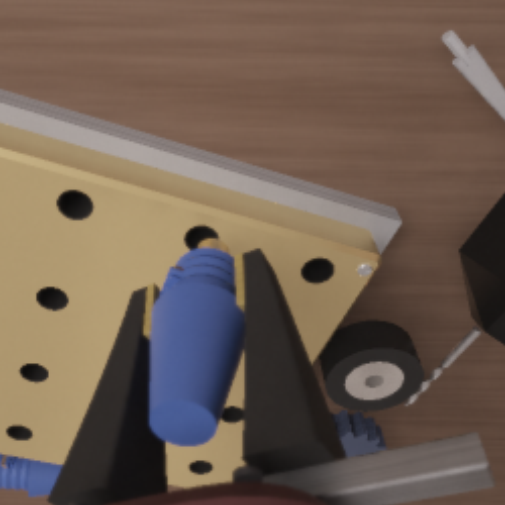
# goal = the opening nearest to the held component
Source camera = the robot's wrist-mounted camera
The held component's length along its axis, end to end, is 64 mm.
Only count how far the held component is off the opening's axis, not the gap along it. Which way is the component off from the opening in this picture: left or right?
right

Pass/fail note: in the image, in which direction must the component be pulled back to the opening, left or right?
Left

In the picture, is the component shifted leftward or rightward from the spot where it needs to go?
It's shifted rightward.

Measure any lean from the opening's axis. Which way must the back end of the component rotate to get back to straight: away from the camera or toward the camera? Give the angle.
Away from the camera, 5°

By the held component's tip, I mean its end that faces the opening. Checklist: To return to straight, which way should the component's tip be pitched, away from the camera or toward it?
The tip should be pitched 5° toward the camera.

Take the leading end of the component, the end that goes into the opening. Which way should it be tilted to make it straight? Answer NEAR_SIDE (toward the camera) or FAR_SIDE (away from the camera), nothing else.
NEAR_SIDE

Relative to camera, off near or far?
Near

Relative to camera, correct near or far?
Far

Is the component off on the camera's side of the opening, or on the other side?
the camera's side

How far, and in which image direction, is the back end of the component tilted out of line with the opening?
6° to the left

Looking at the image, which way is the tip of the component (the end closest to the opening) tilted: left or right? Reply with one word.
right

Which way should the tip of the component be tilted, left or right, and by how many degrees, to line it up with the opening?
Left, 6 degrees
